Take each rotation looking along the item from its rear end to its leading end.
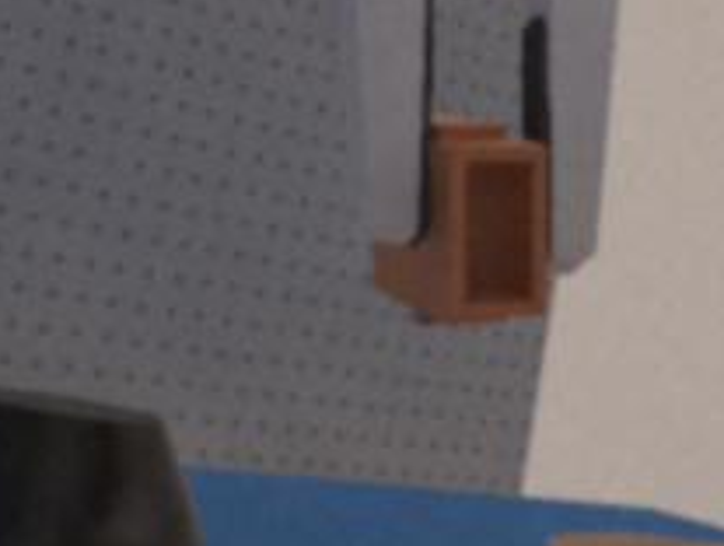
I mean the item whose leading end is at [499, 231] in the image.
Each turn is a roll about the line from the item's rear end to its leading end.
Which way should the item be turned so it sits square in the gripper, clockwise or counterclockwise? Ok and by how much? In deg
12° counterclockwise
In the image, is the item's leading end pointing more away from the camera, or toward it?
toward
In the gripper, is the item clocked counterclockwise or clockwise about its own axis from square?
clockwise
